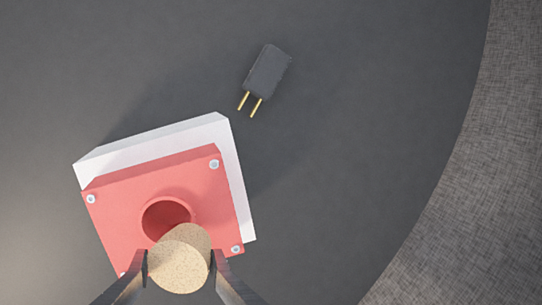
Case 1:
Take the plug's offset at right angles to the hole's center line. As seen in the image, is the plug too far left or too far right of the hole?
Too far right

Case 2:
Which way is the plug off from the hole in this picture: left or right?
right

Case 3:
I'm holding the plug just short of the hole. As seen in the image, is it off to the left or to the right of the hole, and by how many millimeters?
To the right, 13.7 mm

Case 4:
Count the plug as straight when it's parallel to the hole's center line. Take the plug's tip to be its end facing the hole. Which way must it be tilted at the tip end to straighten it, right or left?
left

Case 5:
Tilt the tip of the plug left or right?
Left

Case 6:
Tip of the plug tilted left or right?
Right

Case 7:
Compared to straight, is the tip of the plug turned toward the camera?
No

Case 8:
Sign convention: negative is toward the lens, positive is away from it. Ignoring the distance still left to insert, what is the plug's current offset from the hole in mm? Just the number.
7.5

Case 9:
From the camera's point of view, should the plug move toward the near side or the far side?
Toward the near side.
